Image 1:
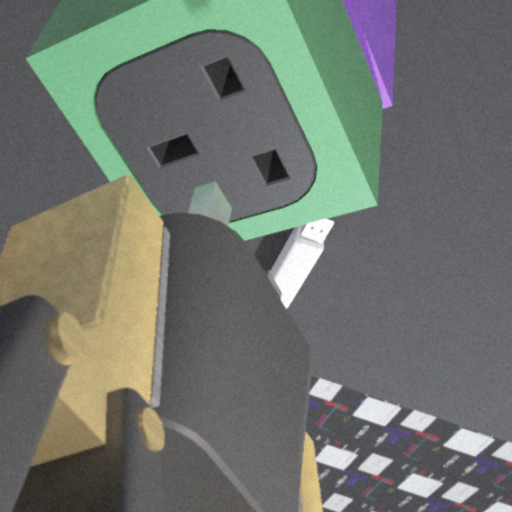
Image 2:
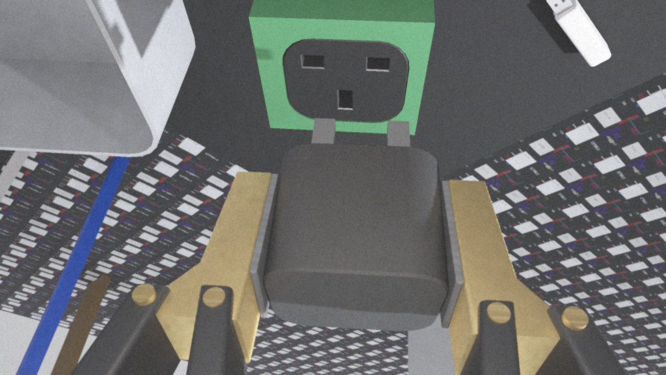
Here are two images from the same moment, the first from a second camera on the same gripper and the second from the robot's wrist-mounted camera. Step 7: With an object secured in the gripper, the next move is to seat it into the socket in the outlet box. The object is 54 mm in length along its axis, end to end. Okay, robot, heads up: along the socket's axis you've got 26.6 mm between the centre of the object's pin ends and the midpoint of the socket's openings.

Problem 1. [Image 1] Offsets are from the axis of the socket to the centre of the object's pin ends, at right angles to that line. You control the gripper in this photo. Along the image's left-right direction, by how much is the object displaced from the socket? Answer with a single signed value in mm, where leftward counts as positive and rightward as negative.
-4.0 mm
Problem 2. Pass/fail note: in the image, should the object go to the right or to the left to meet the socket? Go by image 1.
To the left
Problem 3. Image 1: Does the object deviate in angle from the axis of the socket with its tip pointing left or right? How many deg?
left, 1°
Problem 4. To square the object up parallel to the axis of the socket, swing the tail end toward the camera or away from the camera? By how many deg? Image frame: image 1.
toward, 1°
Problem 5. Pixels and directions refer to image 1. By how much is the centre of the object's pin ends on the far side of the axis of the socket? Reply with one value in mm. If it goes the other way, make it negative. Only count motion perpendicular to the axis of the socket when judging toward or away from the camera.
+5.5
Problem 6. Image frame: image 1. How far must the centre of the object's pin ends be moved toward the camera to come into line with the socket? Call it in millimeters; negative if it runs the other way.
+5.5
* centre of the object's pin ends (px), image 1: [195, 253]
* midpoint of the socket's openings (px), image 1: [205, 140]
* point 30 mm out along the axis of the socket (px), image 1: [175, 238]
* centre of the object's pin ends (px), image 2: [360, 143]
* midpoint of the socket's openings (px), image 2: [345, 84]
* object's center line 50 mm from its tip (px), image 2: [354, 291]
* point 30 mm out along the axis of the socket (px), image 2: [338, 149]
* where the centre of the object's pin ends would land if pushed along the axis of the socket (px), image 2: [364, 86]
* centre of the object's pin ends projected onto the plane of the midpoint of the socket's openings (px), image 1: [218, 166]
